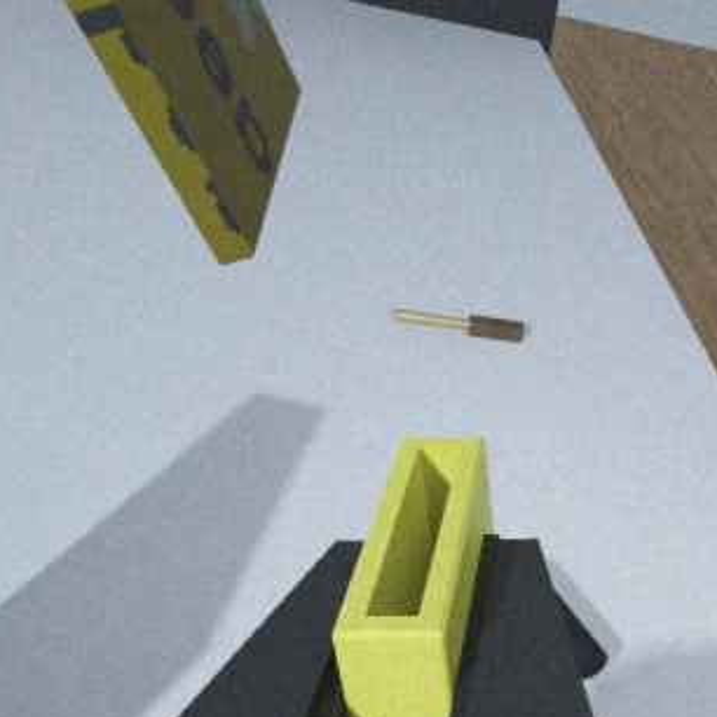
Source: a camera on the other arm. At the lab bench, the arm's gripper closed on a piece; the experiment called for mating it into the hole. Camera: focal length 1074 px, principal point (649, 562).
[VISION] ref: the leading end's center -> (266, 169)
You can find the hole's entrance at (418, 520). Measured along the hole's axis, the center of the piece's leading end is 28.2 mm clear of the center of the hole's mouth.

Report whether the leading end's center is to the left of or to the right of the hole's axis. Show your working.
Leading end at (266, 169), hole at (418, 520)
Gap along the axis ≈ 28.2 mm
Pushed straight in, it lands at (337, 537)
Its miss has a component of 83.4 px to the left
Scale that way ≈ 12.86 px/mm
Offset = 83.4 / 12.86 = 6.5 mm
Final answer: left

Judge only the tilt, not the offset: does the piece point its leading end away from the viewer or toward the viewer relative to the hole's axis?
away

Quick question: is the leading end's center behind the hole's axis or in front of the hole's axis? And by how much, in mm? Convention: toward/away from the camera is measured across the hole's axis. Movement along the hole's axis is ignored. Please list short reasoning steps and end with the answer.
Leading end at (266, 169), hole at (418, 520)
Gap along the axis ≈ 28.2 mm
Pushed straight in, it lands at (337, 537)
Its miss has a component of 5.1 px toward the viewer
Scale that way ≈ 6.54 px/mm
Offset = 5.1 / 6.54 = 0.8 mm
Final answer: in front, 0.8 mm

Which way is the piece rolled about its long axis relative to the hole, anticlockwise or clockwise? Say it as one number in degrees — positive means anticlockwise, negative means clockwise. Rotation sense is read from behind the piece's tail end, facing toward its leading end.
4

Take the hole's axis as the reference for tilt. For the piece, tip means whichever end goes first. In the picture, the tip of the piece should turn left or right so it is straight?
left

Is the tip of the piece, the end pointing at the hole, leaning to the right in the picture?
Yes

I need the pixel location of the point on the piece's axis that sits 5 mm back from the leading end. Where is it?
(227, 93)

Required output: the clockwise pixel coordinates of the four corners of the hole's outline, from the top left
(419, 445), (461, 444), (418, 615), (364, 616)

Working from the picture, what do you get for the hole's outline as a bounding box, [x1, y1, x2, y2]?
[364, 444, 461, 616]

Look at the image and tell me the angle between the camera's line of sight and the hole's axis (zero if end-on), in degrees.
59°

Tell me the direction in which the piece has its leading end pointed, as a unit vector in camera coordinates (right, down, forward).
[0.23, 0.67, 0.70]

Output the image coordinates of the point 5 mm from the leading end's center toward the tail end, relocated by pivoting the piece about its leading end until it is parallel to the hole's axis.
(250, 85)
